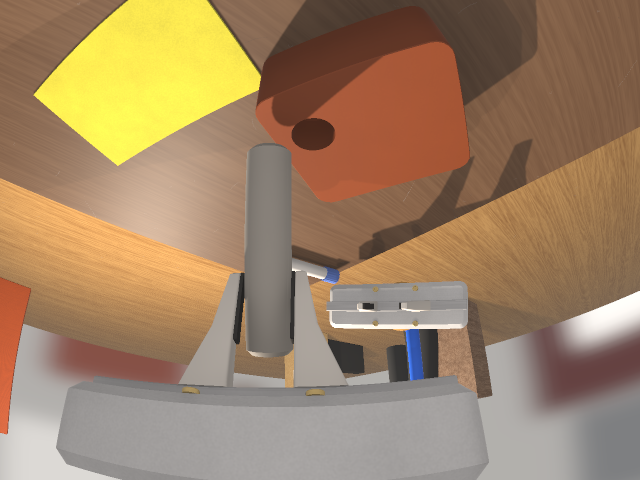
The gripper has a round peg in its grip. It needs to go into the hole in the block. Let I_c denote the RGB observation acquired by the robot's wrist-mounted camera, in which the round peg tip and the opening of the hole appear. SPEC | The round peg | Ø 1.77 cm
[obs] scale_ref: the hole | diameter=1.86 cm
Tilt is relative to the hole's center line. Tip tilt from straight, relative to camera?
22° toward the camera.
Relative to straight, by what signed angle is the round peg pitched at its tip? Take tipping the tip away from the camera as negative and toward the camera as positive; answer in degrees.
+22°
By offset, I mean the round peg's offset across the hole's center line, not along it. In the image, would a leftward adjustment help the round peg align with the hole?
No
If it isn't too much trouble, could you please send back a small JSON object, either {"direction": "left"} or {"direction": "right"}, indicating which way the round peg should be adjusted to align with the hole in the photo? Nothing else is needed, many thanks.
{"direction": "right"}
